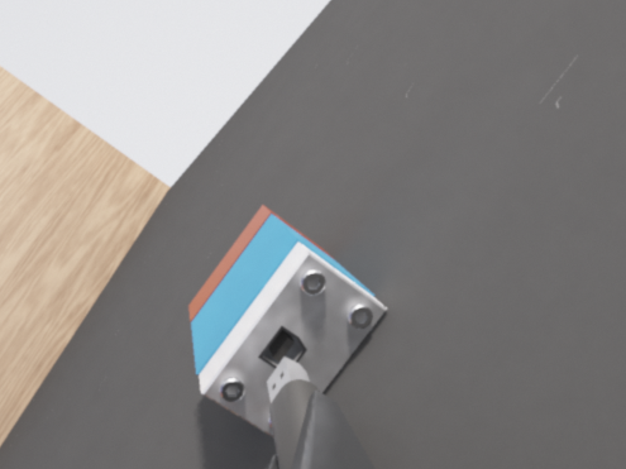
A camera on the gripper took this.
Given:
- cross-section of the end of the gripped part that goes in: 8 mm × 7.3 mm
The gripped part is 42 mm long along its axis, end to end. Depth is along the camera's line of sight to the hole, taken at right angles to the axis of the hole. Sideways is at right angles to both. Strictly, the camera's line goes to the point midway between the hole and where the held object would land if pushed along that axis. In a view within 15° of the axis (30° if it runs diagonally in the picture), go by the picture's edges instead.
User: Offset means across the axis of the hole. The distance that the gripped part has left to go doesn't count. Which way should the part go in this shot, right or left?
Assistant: It should go right.
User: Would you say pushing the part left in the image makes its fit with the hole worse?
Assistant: Yes
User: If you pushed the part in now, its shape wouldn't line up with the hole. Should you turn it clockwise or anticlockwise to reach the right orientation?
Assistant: Turn it clockwise.
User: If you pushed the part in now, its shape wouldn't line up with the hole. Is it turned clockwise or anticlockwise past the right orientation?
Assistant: It's turned anticlockwise past it.
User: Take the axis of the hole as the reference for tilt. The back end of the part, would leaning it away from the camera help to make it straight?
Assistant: No
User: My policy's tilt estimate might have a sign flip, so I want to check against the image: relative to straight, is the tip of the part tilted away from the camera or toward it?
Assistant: The tip is tilted toward the camera.
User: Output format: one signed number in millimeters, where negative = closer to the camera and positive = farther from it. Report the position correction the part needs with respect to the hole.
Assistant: -3
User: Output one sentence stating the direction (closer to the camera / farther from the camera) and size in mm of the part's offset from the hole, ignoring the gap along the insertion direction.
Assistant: The part is 3 mm farther from the camera.
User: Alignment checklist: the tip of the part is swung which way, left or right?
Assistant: right
